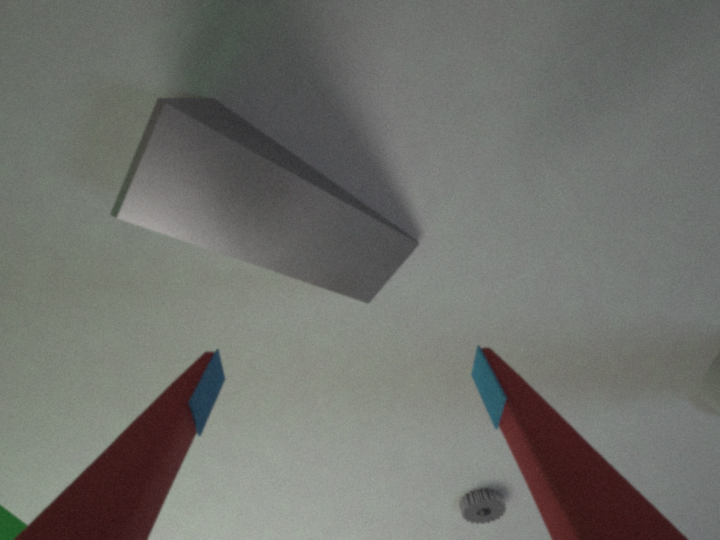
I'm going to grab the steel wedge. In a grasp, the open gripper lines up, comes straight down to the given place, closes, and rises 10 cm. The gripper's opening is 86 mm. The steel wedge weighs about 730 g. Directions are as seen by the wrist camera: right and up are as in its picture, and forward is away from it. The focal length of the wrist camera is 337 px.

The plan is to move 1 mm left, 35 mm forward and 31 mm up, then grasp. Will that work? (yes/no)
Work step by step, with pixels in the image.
Open fingertips: (251, 272) and (444, 271)
Their height above the table: 12 mm
Way in: clear.
The fingers overlap it by 11 mm from their tips.
They meet a corner or a slope.
That's too steep for friction to hold.
Answer: no
